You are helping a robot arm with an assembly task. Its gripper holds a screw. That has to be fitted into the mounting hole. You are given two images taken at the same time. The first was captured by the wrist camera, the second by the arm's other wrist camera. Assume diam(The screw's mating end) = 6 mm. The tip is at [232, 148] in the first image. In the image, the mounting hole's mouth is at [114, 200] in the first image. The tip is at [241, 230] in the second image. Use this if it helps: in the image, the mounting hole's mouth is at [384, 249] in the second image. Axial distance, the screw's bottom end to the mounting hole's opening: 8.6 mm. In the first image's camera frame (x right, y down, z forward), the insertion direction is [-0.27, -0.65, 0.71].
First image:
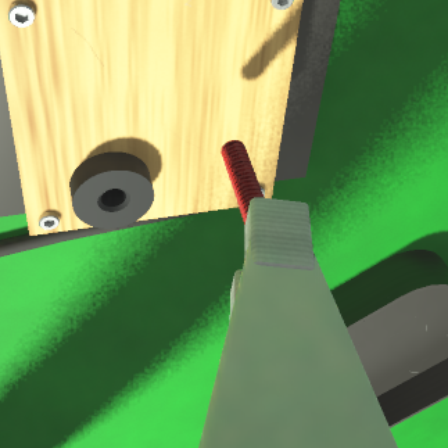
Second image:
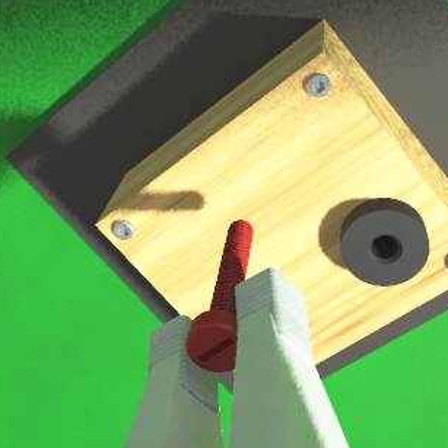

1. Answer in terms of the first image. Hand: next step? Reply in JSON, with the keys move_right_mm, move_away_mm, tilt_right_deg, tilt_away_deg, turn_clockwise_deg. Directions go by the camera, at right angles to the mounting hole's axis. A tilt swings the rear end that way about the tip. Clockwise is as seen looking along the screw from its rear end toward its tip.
{"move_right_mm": -31.2, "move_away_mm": 14.5, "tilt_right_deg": 1, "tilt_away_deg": 2, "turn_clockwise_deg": 0}
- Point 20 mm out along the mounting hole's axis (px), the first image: [125, 260]
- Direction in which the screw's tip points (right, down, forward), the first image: [-0.24, -0.64, 0.73]
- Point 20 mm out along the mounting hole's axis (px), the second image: [391, 293]
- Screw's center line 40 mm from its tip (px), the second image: [219, 336]
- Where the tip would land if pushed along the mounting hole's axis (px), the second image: [244, 213]
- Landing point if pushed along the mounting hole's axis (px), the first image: [223, 125]
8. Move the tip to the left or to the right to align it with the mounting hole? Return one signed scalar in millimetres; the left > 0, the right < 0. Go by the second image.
-33
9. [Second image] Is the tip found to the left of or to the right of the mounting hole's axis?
Left
